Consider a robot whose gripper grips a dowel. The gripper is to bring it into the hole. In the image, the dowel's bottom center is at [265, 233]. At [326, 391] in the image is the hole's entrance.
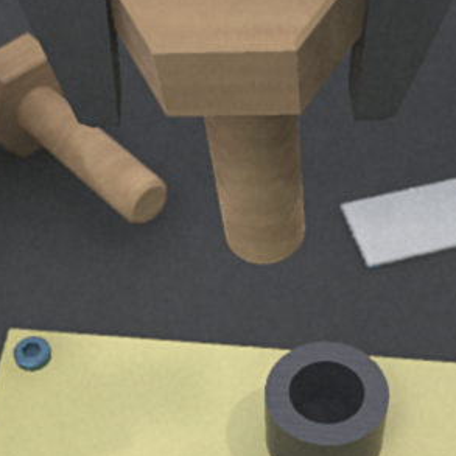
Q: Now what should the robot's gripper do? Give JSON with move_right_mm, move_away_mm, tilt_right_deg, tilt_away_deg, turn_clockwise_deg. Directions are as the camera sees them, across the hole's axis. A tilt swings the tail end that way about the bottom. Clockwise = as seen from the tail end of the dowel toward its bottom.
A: {"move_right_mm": 8.9, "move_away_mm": 1.0, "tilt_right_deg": 3, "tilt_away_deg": 10, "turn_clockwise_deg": 0}

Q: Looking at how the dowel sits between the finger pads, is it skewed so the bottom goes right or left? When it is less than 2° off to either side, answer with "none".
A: right

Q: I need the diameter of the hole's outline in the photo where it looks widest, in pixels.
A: 76 px

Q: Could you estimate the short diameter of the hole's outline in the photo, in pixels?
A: 63 px

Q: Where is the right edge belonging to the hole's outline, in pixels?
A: [364, 393]

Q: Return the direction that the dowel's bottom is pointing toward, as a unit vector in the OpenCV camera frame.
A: [0.12, 0.43, 0.89]

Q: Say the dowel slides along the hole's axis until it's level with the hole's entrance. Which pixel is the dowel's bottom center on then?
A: [267, 395]
